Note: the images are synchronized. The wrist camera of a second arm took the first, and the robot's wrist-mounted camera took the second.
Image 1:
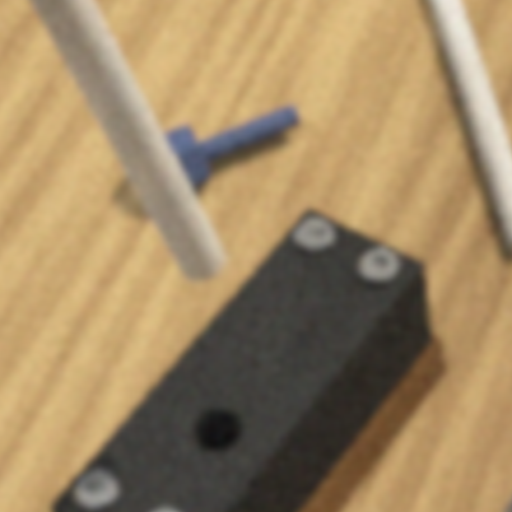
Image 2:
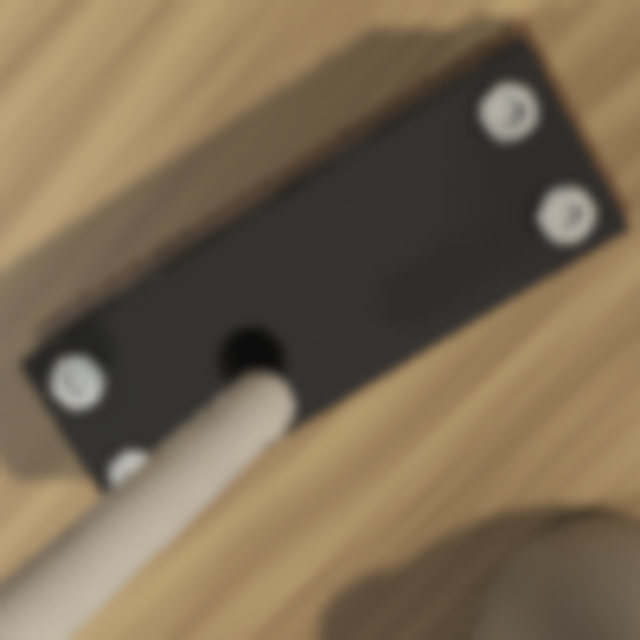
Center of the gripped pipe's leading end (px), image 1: (202, 261)
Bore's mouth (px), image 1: (217, 430)
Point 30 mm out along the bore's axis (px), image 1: (190, 313)
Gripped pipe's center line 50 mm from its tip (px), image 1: (90, 54)
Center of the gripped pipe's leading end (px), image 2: (260, 406)
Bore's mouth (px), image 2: (251, 360)
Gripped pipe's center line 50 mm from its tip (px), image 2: (120, 533)
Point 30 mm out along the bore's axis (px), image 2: (231, 406)
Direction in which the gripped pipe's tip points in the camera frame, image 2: [0.31, -0.37, 0.87]
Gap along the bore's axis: 38.3 mm
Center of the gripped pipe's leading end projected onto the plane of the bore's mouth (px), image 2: (281, 347)
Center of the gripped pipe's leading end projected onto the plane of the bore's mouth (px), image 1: (235, 413)

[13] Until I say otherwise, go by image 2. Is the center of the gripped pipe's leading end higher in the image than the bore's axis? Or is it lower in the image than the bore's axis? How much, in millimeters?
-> Higher, 1.6 mm

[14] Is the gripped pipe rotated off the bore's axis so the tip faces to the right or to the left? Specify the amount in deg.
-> Right, 10 degrees

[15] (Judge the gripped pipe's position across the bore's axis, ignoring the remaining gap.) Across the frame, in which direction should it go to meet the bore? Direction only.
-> left

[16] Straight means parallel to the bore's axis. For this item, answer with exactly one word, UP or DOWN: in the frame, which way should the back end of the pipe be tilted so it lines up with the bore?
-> UP

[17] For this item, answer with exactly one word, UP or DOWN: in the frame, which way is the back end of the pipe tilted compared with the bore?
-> DOWN

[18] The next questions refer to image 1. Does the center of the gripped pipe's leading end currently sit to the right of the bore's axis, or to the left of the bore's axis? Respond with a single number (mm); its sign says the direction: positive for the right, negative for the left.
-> 3.3
